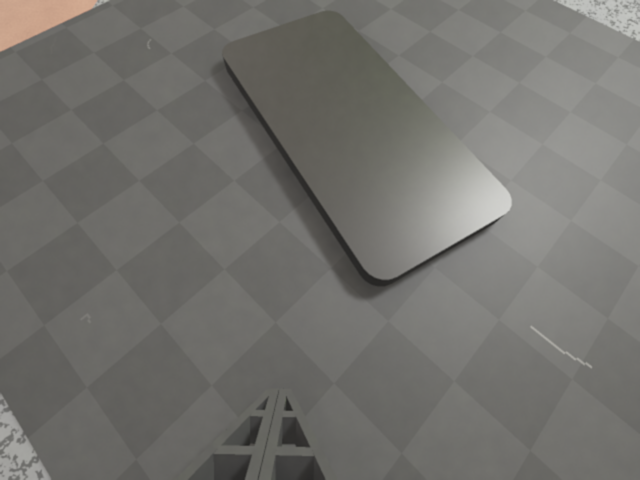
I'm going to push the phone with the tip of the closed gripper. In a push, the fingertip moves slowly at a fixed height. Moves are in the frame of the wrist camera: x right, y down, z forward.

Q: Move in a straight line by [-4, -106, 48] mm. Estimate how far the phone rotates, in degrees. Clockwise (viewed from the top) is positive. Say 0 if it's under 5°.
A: 12

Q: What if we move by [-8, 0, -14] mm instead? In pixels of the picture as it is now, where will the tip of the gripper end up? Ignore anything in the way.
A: [242, 422]

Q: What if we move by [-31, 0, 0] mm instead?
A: [178, 396]

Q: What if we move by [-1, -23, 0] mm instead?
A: [276, 320]

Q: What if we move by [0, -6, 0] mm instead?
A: [279, 376]

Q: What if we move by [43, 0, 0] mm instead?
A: [420, 396]
